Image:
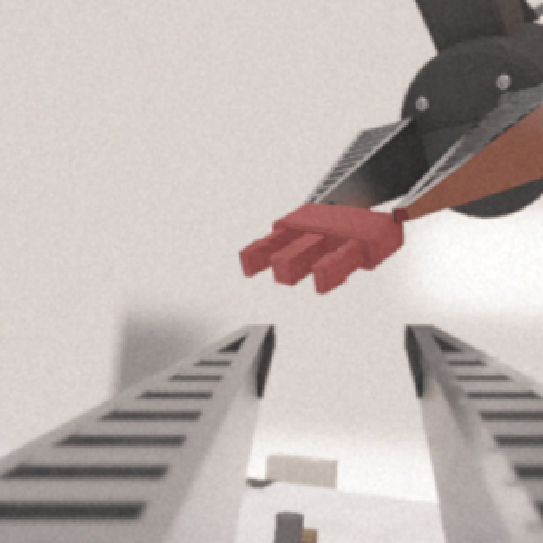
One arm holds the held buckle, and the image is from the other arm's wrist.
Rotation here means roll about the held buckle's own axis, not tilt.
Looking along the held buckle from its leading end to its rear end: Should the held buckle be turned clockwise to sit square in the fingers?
No
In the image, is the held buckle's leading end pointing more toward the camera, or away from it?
Toward
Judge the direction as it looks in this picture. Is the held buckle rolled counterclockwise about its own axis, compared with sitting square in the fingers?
No
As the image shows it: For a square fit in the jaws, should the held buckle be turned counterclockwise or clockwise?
Counterclockwise
